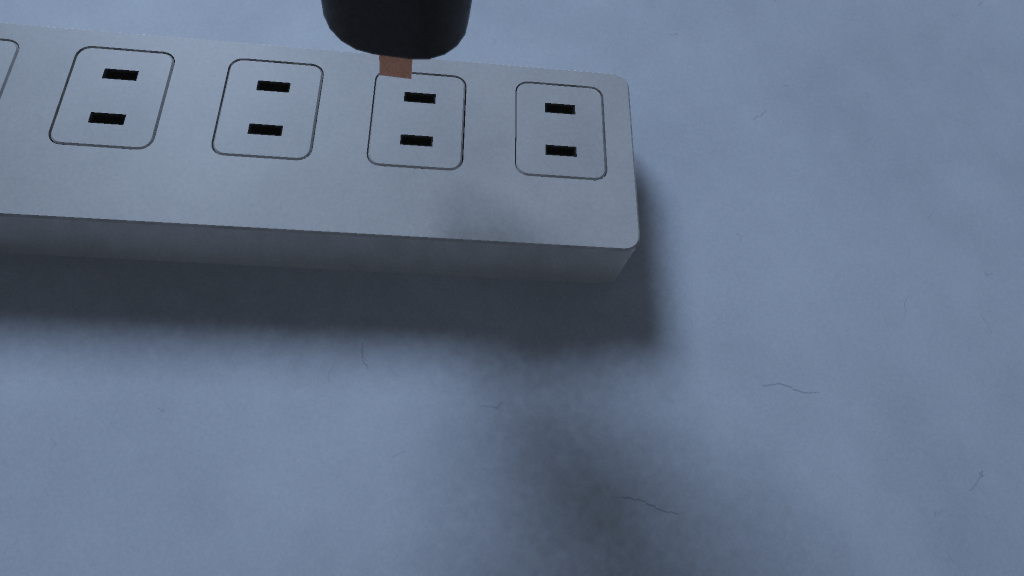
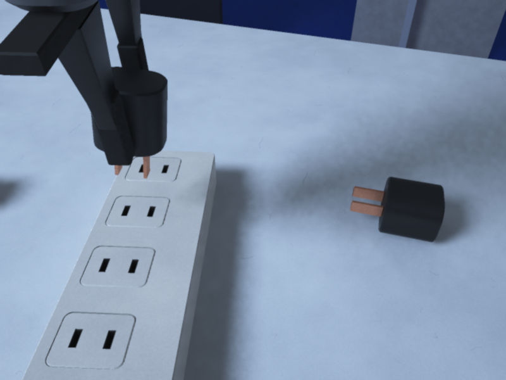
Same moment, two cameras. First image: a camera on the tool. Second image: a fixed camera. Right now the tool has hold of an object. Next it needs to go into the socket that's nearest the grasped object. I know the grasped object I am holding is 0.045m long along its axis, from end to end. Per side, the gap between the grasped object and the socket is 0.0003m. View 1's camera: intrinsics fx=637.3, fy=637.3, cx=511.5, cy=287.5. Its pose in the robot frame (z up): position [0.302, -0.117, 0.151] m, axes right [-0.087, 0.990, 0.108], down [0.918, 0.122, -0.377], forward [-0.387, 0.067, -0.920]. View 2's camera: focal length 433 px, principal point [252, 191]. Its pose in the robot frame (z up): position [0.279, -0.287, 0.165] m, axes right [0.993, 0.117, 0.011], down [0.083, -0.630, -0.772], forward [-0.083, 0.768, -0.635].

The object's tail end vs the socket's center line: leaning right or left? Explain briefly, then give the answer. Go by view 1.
Lower end at [398, 48]
10 mm back along its center line: [398, 15]
If it were straight, that would be at [395, 10]
The difference has a component of 3.0 px right
At about 5.3 px/mm, that's 3.0 / 5.3 = 0.6 mm
Its tail end leans asin(0.6 / 10) = 3° that way, so its lower end points left
Answer: Right

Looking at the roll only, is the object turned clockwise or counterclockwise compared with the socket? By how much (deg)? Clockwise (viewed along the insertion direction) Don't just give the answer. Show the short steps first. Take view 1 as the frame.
Across its lower end, its midline runs from [382, 46] to [413, 50]
Matched to the socket, that would run from [382, 46] to [413, 50]
So it's rolled about 0°
Answer: 0°

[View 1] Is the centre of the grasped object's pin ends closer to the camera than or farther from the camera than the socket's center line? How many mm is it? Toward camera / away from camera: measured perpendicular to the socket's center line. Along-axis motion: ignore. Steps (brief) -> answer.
View 1: lower end at [398, 48], socket at [418, 118]
View 2: lower end at [132, 173], socket at [138, 211]
Let g be the gap along the axis, d the offset away from view 1's camera, and s the offset to the right in view 1
s ≈ -3.5 mm
In view 1 it looks 14.1 mm out along the axis: 0.6 g + 0.8 d + 0.01 s = 14.1
In view 2 it looks 0.9 mm across the axis (right is positive): -0.97 d + 0.25 s = 0.9
Solving: g = 26.0 mm, d = -1.8 mm
Answer: Closer, 1.8 mm

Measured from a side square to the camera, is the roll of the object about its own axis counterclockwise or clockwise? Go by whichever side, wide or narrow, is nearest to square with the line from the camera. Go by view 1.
Clockwise

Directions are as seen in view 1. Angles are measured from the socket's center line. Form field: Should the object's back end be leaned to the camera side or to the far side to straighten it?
The back end should be leaned 7° to the far side.
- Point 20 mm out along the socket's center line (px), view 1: [415, 61]
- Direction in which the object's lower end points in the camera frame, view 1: [-0.18, 0.27, 0.95]
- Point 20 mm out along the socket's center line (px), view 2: [132, 179]
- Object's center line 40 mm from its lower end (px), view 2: [129, 90]
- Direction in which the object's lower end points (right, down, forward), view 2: [-0.13, 0.81, 0.58]
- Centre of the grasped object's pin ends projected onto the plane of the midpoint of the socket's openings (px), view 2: [141, 215]
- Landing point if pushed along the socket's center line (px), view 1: [404, 125]
